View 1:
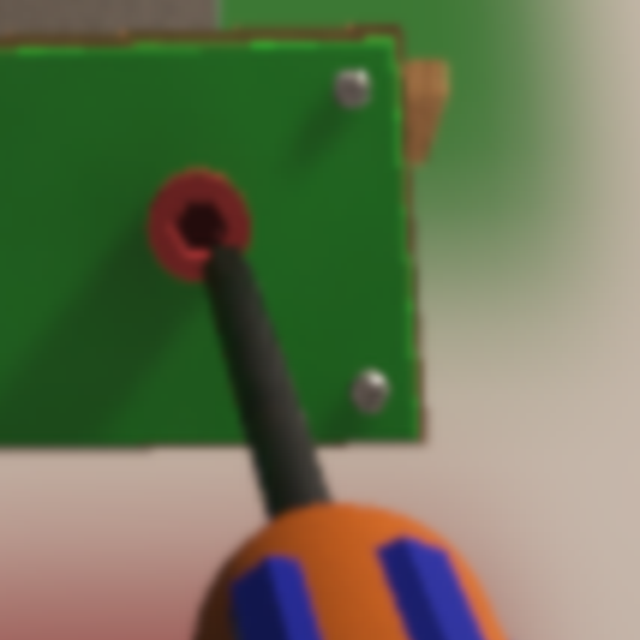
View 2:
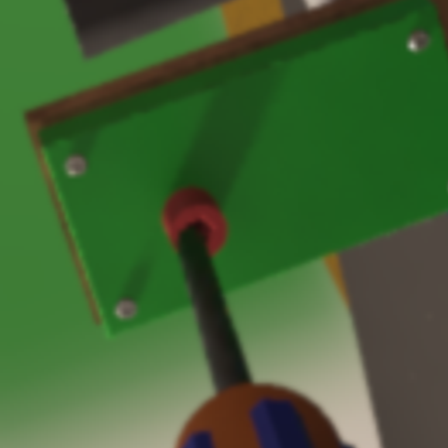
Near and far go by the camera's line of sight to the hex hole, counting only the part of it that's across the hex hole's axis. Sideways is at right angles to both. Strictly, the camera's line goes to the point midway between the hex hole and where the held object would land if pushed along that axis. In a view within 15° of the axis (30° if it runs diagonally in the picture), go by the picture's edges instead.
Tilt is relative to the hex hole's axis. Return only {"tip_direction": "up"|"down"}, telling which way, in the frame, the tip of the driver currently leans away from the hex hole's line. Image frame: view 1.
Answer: {"tip_direction": "up"}
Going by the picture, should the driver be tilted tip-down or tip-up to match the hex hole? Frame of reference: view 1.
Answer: tip-down
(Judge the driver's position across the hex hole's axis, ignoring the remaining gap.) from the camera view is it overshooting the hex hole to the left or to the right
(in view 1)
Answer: to the right
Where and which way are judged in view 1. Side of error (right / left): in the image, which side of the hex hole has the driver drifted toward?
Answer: Right
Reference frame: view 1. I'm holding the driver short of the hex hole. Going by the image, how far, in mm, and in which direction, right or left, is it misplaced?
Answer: 3 mm, right
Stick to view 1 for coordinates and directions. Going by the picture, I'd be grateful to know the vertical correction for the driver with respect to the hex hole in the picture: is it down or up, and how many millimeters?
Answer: Up, 3 mm
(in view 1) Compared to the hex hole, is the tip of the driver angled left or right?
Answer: Left.
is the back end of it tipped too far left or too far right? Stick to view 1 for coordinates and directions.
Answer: right
